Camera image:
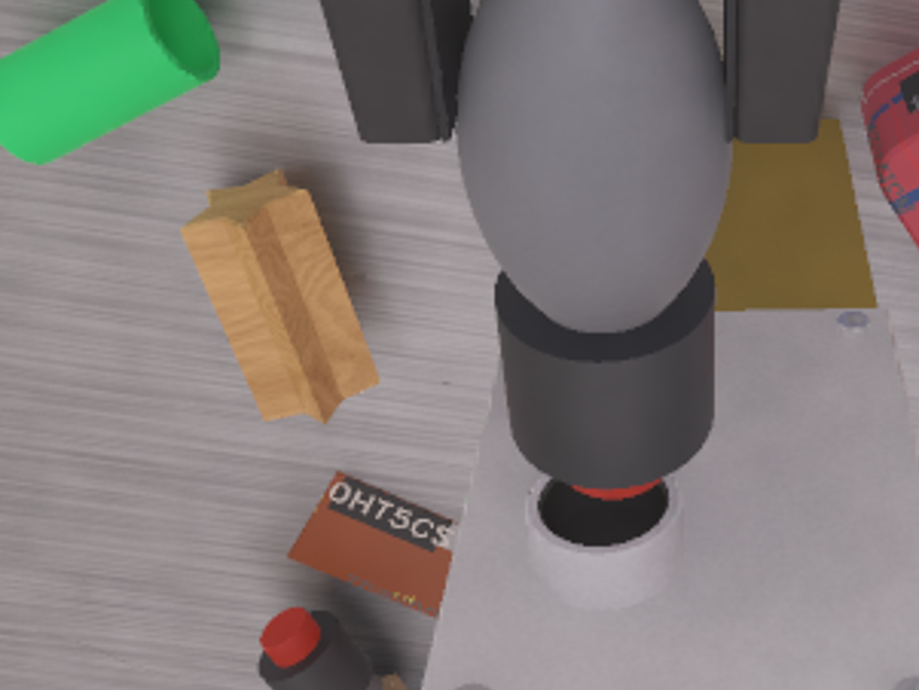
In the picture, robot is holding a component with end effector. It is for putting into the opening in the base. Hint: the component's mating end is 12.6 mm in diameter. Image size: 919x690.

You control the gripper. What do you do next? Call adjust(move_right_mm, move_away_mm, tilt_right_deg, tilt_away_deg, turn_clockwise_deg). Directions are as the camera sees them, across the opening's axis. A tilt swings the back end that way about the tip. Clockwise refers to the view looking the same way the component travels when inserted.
adjust(-1.6, 0.1, 0, 8, 0)
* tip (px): [614, 455]
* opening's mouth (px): [603, 500]
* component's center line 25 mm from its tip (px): [604, 272]
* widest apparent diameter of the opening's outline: 123 px
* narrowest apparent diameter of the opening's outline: 82 px
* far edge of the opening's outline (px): [600, 460]
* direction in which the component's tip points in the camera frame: [0.00, 0.80, 0.60]
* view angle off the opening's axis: 49 deg
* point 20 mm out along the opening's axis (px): [591, 347]
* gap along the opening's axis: 6.1 mm
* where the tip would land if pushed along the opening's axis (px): [618, 499]
